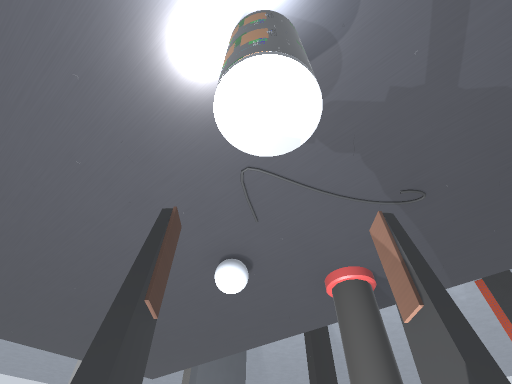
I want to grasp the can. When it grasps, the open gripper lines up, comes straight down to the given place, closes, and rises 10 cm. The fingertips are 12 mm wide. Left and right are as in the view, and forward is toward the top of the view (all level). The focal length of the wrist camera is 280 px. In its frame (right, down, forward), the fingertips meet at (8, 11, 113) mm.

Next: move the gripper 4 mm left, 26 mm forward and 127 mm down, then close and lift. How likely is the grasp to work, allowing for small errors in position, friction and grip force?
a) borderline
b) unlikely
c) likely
a

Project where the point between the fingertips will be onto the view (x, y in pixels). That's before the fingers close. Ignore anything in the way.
(263, 52)

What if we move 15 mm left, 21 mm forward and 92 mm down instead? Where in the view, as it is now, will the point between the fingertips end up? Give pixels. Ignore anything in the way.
(245, 79)

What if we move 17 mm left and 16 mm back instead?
(236, 243)

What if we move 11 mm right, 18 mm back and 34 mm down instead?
(292, 194)

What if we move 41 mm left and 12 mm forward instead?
(169, 196)

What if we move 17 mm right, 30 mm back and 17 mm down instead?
(305, 233)

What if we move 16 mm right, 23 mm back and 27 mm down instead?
(302, 210)

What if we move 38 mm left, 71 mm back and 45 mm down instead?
(213, 240)

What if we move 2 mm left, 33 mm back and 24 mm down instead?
(267, 226)
